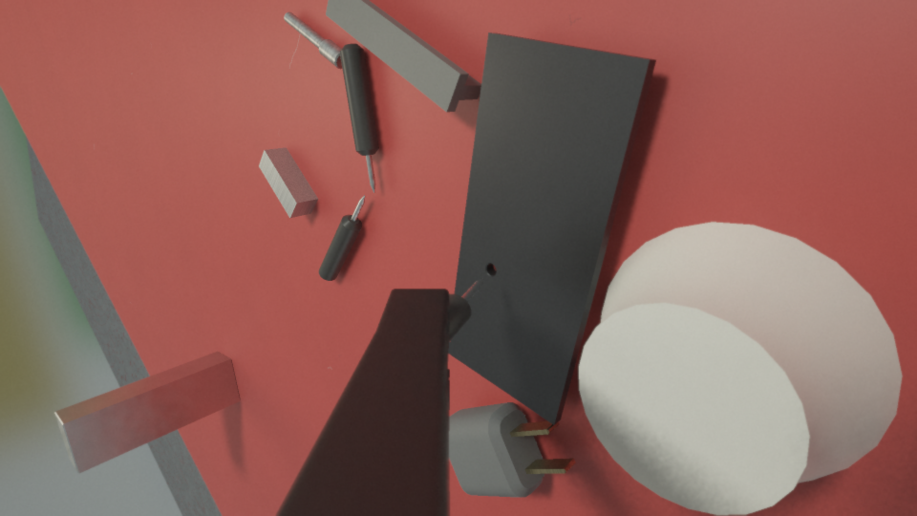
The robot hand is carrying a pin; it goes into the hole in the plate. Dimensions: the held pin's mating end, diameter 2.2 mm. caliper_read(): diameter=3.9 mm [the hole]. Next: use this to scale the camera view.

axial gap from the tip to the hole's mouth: 8.9 mm

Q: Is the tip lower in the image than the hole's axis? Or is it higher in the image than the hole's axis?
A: lower

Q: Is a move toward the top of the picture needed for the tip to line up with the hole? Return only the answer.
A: yes

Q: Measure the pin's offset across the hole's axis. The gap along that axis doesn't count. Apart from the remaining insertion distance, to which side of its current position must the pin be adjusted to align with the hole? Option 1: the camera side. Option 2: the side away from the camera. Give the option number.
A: 2

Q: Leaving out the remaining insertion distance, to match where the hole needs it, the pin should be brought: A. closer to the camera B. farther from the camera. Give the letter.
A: B
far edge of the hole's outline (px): [486, 271]
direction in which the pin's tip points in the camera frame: [0.48, -0.45, 0.75]

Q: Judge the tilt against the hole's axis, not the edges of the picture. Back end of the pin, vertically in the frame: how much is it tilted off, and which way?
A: 16°, down
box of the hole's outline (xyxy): [485, 263, 495, 276]
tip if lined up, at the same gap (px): [471, 277]
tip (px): [483, 278]

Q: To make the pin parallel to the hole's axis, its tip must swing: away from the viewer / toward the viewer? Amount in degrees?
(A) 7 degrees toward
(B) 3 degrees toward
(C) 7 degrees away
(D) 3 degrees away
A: A

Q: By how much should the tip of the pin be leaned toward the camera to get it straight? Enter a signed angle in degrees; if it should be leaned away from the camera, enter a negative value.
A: 7°
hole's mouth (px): [490, 269]
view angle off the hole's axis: 44 degrees
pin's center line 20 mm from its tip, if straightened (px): [434, 299]
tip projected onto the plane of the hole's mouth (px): [502, 270]
